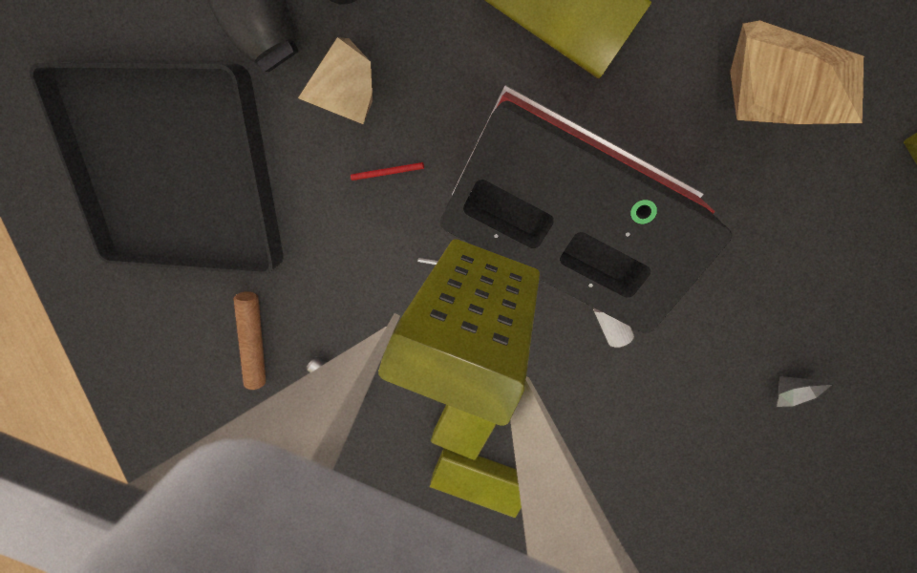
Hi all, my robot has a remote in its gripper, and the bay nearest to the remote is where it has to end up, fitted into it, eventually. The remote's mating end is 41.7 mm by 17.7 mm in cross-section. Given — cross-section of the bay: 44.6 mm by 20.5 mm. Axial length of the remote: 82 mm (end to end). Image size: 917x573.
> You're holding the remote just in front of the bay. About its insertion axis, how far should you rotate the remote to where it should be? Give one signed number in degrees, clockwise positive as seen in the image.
+8.6°
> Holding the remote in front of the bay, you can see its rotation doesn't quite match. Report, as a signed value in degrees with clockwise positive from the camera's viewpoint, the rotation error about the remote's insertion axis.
-8.6 degrees
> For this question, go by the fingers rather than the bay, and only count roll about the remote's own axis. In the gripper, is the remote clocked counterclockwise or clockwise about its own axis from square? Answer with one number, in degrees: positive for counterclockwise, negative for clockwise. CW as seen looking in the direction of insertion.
+8.7
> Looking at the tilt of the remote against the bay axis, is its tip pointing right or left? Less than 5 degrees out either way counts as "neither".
neither
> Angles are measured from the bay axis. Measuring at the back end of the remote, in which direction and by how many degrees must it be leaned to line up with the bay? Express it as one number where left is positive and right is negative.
-2.9°
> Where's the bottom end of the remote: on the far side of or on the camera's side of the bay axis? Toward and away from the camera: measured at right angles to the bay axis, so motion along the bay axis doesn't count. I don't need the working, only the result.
Far side
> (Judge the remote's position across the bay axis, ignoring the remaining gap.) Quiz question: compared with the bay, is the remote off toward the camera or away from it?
Away from it
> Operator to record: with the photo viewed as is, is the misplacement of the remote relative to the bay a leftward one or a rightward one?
Leftward
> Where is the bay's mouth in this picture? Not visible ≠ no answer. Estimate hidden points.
x=508, y=214
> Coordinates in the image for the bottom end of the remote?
x=490, y=270
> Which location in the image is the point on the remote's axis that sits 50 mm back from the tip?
x=469, y=326
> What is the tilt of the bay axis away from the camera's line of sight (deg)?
18.0 degrees
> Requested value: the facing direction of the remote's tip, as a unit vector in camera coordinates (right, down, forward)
[0.21, -0.42, 0.88]
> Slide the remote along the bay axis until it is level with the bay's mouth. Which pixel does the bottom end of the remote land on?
x=497, y=238
